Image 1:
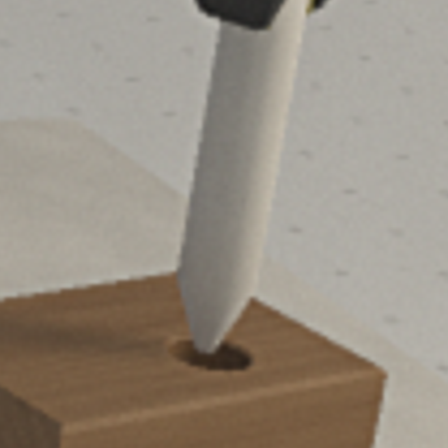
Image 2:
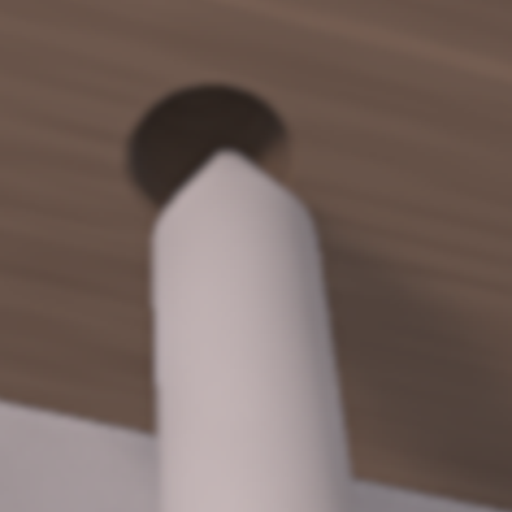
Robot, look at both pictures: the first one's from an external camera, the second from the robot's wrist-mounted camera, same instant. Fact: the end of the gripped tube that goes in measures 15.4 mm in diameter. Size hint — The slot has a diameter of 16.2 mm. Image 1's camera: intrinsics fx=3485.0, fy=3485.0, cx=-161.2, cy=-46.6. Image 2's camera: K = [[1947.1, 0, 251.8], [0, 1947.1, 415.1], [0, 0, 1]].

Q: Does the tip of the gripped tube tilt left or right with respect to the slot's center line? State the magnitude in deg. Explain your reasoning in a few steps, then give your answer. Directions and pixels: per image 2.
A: Tip at (228, 169)
50 mm back along its center line: (256, 499)
If it were straight, that would be at (256, 499)
The difference has a component of 0.0 px right
At about 12.54 px/mm, that's 0.0 / 12.54 = 0.0 mm
Its back end leans asin(0.0 / 50) = 0° that way
=> 0°
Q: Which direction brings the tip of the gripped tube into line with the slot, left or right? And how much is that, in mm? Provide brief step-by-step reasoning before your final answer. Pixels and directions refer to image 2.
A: Tip at (228, 169), slot at (211, 160)
Gap along the axis ≈ 1.2 mm
Pushed straight in, it lands at (227, 163)
Its miss has a component of 16.2 px right
Scale that way ≈ 9.98 px/mm
Offset = 16.2 / 9.98 = 1.6 mm
=> Left, 1.6 mm
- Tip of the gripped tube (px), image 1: (204, 348)
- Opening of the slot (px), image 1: (209, 352)
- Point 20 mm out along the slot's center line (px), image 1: (226, 256)
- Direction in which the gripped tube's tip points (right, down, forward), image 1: [-0.13, 0.95, 0.27]
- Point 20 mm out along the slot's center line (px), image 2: (219, 273)
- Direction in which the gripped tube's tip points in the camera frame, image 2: [-0.06, -0.62, 0.78]
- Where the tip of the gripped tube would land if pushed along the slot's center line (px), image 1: (203, 354)
